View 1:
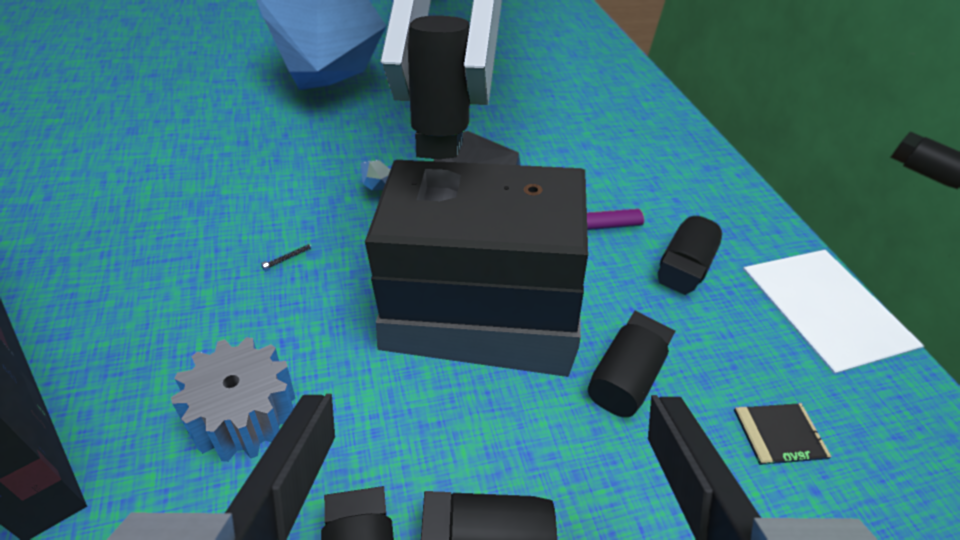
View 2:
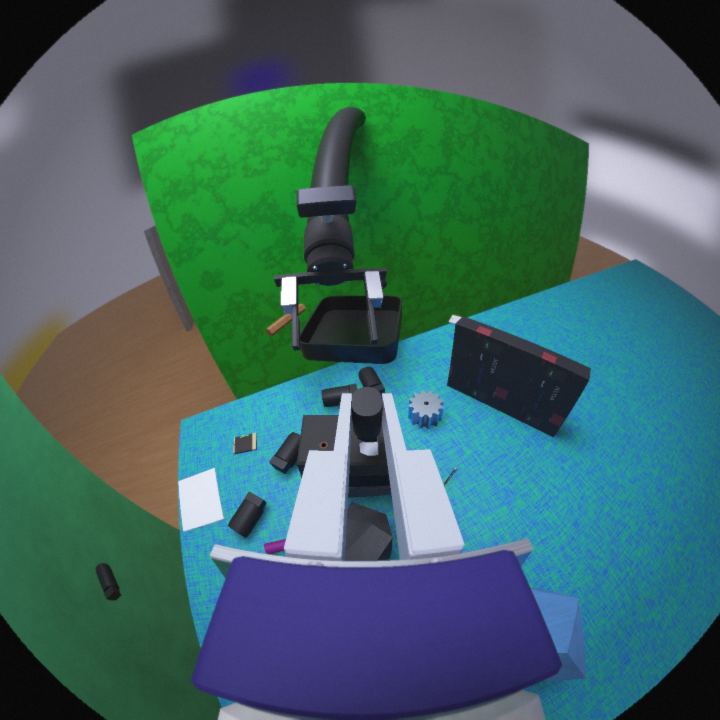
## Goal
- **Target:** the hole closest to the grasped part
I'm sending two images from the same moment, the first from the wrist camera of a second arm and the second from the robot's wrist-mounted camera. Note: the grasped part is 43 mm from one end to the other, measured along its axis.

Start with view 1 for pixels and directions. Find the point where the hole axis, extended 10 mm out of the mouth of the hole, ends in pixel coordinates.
[438, 163]

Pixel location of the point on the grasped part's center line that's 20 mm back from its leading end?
[440, 94]

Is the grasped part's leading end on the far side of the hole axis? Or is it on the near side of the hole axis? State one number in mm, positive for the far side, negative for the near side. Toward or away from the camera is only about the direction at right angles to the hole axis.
-2

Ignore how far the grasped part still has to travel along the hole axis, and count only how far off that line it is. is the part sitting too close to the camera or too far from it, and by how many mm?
too close to the camera, 2 mm

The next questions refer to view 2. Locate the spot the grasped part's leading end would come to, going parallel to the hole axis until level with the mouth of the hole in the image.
[366, 443]

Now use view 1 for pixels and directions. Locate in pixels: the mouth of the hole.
[439, 184]

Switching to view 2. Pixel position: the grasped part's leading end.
[367, 430]

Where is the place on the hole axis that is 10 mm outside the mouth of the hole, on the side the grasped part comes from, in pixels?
[369, 437]

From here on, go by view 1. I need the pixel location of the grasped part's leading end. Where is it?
[440, 148]

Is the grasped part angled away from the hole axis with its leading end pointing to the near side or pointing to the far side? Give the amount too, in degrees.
9° to the near side

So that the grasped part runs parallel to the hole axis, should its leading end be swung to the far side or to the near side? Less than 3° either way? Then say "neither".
Far side

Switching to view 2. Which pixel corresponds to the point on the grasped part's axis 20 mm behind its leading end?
[367, 418]

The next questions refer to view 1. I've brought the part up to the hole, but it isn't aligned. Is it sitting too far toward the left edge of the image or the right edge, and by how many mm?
The right edge, 1 mm

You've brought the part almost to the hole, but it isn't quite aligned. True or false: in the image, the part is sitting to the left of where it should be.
False

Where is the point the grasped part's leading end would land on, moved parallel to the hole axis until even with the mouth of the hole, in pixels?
[443, 187]

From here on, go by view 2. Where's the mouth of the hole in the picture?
[369, 444]

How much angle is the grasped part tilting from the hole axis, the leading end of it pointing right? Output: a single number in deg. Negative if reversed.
1

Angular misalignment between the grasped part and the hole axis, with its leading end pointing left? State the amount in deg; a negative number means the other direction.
-1

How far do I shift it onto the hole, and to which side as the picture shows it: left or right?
2 mm to the right

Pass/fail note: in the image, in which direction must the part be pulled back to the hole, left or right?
Right

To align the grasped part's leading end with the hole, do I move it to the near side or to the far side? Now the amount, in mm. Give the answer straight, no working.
1 mm to the near side

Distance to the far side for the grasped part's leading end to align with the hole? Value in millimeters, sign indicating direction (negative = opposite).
-1
